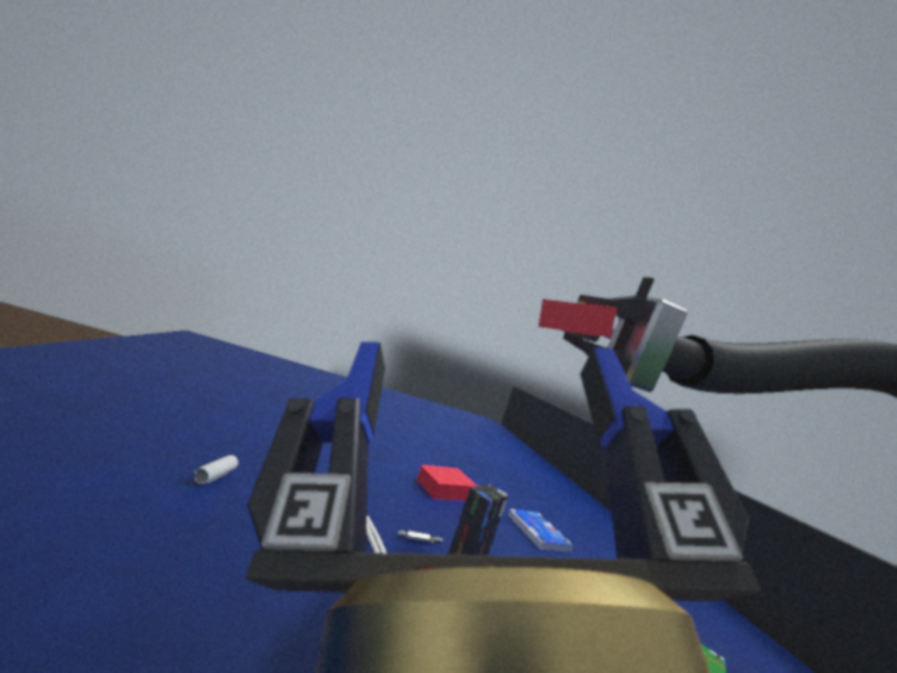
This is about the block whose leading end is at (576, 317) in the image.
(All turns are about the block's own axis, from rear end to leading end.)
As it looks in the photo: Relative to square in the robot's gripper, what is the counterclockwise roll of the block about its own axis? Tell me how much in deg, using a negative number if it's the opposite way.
12
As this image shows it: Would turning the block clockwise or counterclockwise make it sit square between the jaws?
clockwise
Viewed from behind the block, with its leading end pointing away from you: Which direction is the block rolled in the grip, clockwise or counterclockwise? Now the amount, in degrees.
12° clockwise
